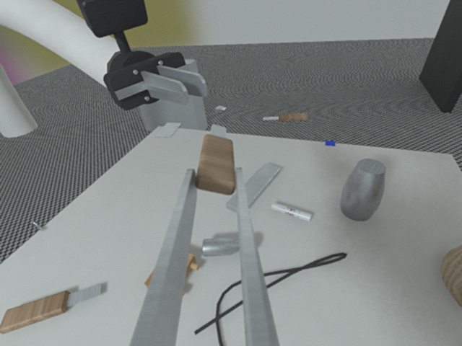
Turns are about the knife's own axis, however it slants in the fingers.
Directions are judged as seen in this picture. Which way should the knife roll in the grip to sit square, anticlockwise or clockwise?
Anticlockwise
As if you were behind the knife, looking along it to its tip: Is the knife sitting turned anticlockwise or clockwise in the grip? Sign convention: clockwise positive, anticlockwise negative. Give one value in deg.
16
